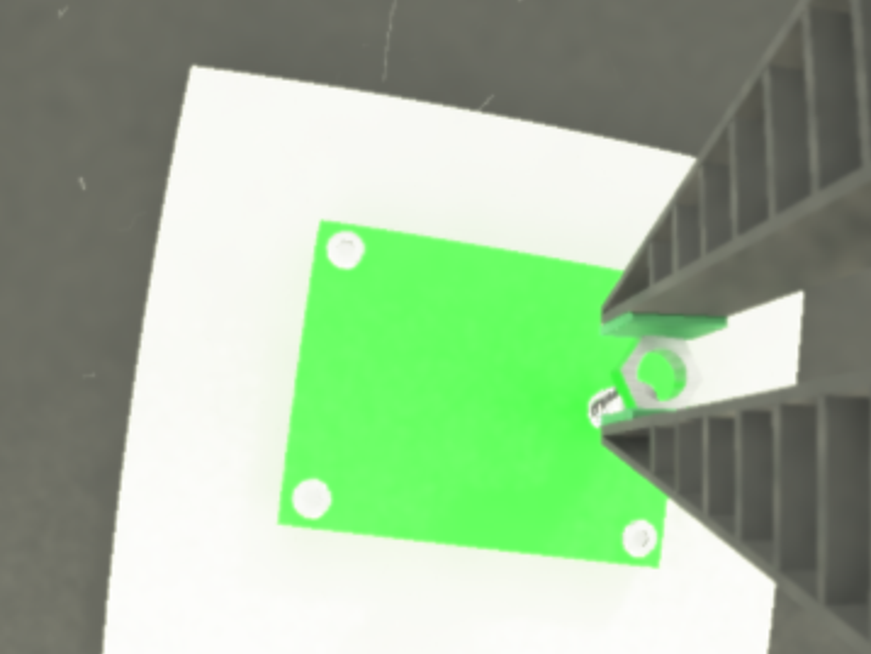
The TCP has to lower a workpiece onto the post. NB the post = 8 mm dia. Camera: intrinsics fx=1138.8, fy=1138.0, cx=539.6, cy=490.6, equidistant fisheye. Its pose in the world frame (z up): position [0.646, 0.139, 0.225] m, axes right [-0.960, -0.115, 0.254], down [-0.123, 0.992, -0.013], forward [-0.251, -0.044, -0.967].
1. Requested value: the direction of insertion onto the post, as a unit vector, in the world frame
[0.00, 0.00, -1.00]

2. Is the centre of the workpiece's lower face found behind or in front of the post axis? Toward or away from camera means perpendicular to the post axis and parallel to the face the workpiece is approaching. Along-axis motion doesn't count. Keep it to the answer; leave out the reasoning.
Behind
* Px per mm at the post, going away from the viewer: 5.3

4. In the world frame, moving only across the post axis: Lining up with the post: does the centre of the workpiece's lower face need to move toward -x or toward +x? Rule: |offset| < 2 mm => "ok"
ok

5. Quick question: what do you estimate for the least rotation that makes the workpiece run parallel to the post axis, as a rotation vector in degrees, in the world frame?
[1, -1, 0]
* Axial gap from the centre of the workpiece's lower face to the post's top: 4.1 mm
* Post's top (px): (639, 402)
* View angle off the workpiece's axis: 19°
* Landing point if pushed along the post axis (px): (641, 381)
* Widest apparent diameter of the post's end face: 43 px
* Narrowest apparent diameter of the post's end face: 40 px
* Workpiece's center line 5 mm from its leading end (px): (659, 375)
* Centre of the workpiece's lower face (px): (649, 378)

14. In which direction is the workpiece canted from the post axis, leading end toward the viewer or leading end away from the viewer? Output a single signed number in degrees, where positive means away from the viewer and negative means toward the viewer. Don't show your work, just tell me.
2
